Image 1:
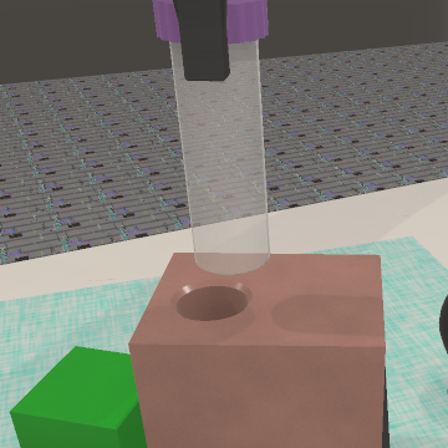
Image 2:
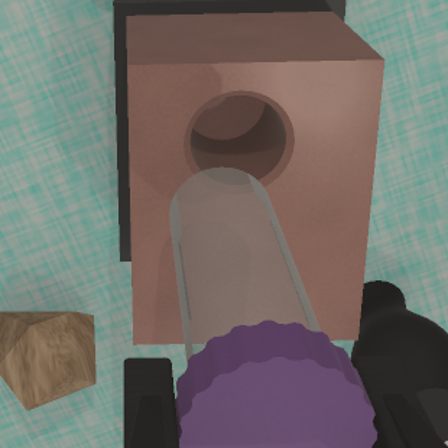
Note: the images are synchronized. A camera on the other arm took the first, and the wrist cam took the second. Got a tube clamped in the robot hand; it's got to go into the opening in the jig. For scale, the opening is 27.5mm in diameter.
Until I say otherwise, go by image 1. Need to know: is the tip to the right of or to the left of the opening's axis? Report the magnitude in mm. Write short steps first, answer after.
Tip at x=233, y=258, opening at x=211, y=299
Gap along the axis ≈ 21.8 mm
Pushed straight in, it lands at x=237, y=309
Its miss has a component of 24.4 px to the right
Scale that way ≈ 2.65 px/mm
Offset = 24.4 / 2.65 = 9.2 mm
So: 9.2 mm right

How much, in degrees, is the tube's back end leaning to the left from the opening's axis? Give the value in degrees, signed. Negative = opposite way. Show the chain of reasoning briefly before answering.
Tip at x=233, y=258
50 mm back along its center line: x=221, y=123
If it were straight, that would be at x=221, y=123
The difference has a component of 0.0 px to the left
At about 3.09 px/mm, that's 0.0 / 3.09 = 0.0 mm
Its back end leans asin(0.0 / 50) = 0° that way
So: 0

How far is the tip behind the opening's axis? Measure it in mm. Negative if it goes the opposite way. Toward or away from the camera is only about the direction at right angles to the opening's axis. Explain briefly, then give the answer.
Image 1: tip at x=233, y=258, opening at x=211, y=299
Image 2: tip at x=219, y=212, opening at x=239, y=143
Let g be the gap along the axis, d the offset away from image 1's camera, and s the offset to the right in image 1
s ≈ 9.2 mm
In image 1 it looks 13.8 mm out along the axis: 0.86 g + 0.51 d - 0.01 s = 13.8
In image 2 it looks -10.9 mm across the axis (right is positive): 0.99 d - 0.14 s = -10.9
Solving: g = 21.9 mm, d = -9.7 mm
So: -9.7

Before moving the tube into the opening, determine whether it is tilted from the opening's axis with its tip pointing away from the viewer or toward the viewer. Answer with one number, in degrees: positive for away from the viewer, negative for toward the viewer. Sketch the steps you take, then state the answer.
Tip at x=233, y=258
50 mm back along its center line: x=221, y=123
If it were straight, that would be at x=221, y=123
The difference has a component of 0.0 px toward the viewer
At about 0.91 px/mm, that's 0.0 / 0.91 = 0.0 mm
Its back end leans asin(0.0 / 50) = 0° that way
So: 0
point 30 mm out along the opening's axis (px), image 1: x=204, y=229
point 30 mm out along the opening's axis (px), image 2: x=254, y=186
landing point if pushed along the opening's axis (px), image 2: x=211, y=180

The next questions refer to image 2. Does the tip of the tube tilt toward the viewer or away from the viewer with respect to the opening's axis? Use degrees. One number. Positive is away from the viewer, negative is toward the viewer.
0
